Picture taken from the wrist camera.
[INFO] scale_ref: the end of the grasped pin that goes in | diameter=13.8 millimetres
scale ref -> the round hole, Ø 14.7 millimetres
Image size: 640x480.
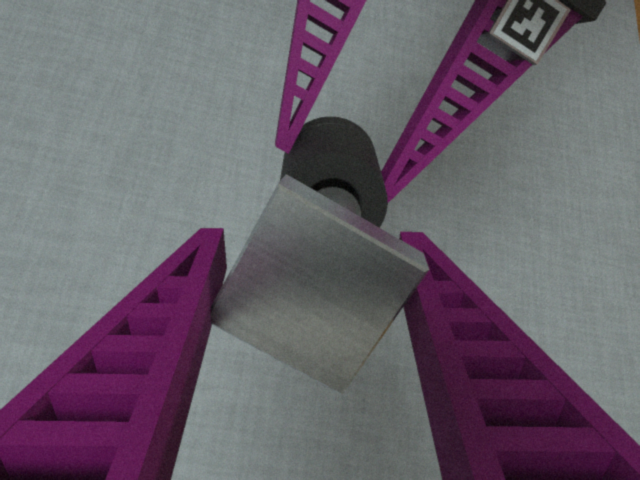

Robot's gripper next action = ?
Tilt the grasped pin's back end 4° to the right and 14° away from the viewer, pivoting on its tip. Move the grasped pin 2 mm away from the viewer. Then push it straight in.
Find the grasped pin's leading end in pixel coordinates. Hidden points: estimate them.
(333, 213)
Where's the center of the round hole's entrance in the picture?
(332, 205)
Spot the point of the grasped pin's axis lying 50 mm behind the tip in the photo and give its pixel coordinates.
(312, 295)
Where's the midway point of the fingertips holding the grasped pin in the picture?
(311, 250)
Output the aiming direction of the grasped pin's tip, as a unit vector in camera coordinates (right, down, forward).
[0.09, -0.30, 0.95]
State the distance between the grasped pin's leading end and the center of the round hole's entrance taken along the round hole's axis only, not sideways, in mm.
9 mm
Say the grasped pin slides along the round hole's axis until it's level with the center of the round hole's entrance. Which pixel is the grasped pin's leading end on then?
(332, 197)
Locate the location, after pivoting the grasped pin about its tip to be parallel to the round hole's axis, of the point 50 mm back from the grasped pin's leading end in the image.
(341, 360)
